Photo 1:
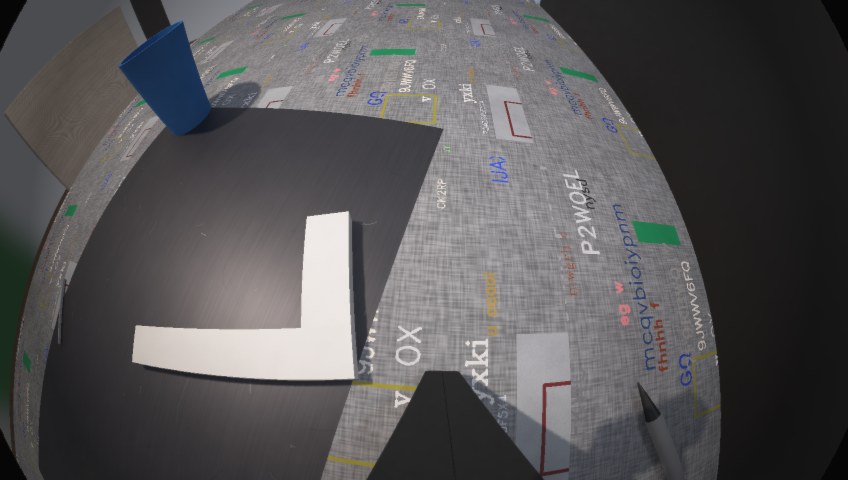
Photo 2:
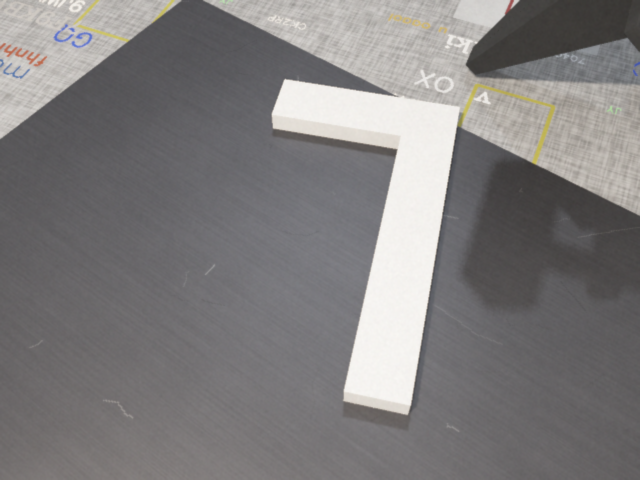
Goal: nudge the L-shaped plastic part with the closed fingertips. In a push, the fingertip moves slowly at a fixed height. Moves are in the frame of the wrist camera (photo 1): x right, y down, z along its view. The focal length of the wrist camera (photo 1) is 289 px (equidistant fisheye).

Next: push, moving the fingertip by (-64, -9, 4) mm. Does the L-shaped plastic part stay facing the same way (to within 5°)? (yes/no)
yes

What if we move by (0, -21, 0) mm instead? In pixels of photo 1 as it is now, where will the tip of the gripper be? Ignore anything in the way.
(442, 334)

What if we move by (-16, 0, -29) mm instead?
(403, 408)

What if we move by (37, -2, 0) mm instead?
(517, 368)

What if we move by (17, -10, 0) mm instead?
(478, 355)
